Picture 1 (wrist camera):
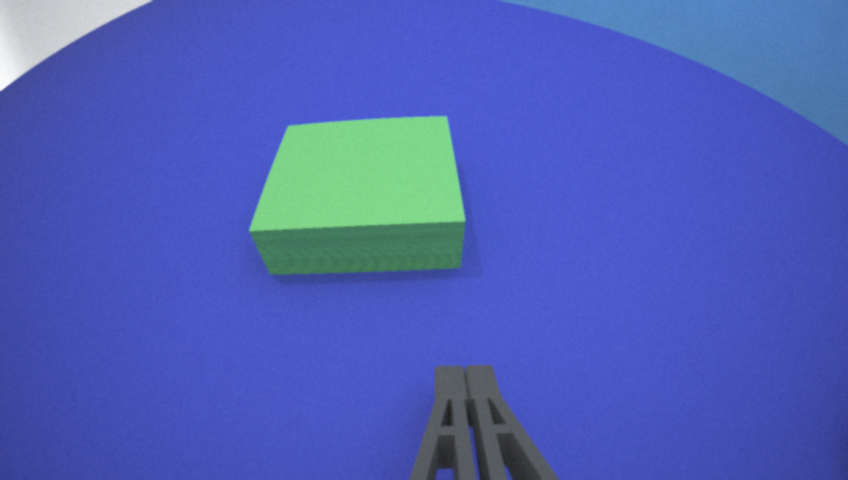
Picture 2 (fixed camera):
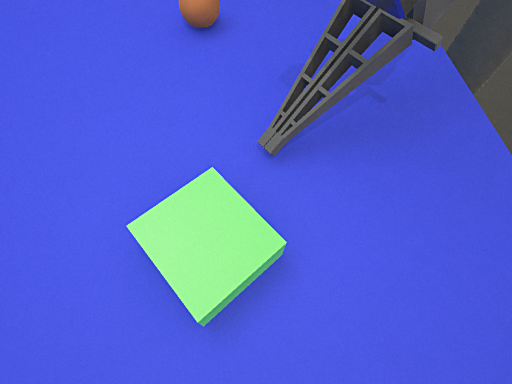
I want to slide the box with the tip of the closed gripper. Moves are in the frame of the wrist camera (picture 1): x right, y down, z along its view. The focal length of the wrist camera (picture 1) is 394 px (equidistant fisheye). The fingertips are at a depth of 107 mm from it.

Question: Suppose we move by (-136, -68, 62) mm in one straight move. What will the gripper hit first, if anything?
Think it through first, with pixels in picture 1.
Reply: Path of the gripper's tip: (463, 379) to (176, 183)
Height above the table: 10 mm to 10 mm
After 76 mm, a finger hits the box at (262, 251).
Answer: The box

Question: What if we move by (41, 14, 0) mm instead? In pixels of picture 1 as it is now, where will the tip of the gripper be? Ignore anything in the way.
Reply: (591, 411)

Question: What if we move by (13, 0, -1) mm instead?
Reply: (508, 379)
